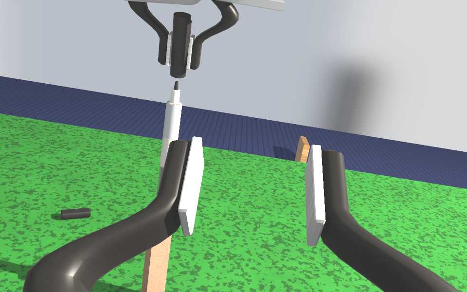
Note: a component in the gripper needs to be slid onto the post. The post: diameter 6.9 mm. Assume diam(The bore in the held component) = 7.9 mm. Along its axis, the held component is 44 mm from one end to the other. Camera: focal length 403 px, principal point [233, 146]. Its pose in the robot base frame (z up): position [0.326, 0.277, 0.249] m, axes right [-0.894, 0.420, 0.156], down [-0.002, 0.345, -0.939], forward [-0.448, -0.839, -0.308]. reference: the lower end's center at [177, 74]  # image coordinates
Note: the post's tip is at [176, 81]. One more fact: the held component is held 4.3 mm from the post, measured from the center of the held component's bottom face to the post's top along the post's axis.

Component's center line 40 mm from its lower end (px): [181, 20]
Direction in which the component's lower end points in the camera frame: [-0.15, 0.81, 0.57]
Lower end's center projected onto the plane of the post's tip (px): [177, 80]
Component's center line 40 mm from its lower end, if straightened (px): [184, 17]

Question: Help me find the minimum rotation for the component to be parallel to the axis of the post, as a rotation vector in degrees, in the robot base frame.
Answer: [15, -7, 0]

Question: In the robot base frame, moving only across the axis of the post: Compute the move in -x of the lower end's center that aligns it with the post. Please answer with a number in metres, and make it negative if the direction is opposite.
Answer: -0.001

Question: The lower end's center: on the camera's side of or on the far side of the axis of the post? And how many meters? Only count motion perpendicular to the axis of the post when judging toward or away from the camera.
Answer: Unclear from this view: somewhere between 0.001 m to the camera's side and 0.016 m to the far side. I'd look again from closer, or from another side.

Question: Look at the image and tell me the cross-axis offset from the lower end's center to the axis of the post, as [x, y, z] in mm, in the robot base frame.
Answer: [0.8, 1.6, 0.0]

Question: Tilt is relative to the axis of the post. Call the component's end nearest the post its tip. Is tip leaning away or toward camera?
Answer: away

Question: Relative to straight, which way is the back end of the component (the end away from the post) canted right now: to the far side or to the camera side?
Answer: Camera side
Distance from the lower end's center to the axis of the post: 0.002 m
